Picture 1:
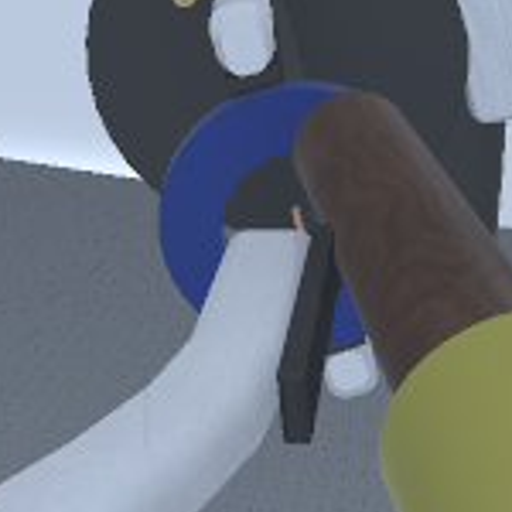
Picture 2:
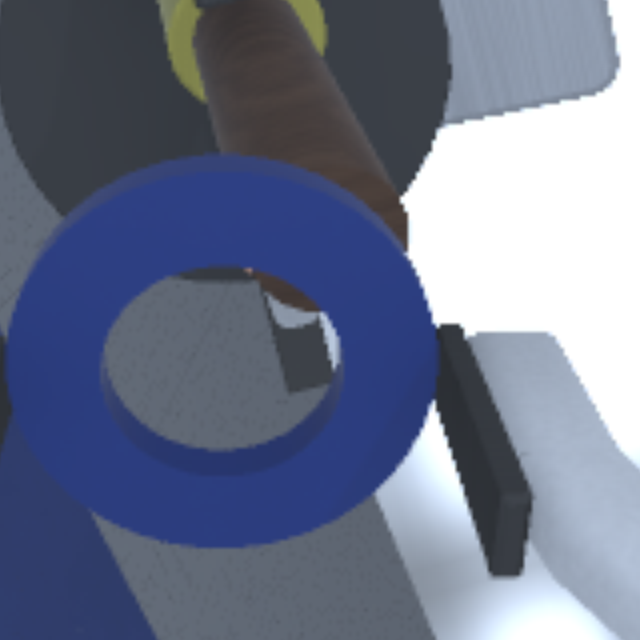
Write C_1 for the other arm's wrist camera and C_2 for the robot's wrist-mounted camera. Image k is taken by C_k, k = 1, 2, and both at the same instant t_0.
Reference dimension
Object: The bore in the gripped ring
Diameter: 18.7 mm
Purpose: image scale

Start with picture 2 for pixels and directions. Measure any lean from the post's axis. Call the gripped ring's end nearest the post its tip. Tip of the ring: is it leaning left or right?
Right.
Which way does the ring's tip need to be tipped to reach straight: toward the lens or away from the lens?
Toward the lens, by 7°.
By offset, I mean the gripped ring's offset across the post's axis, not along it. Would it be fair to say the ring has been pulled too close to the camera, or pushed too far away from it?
pushed
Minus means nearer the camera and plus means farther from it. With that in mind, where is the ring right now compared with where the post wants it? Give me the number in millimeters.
+5.6 mm
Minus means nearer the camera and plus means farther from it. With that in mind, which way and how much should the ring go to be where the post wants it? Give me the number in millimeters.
-5.6 mm
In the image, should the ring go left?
No
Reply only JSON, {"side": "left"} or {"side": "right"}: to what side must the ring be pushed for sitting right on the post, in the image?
{"side": "right"}
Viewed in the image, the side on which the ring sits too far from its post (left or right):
Left
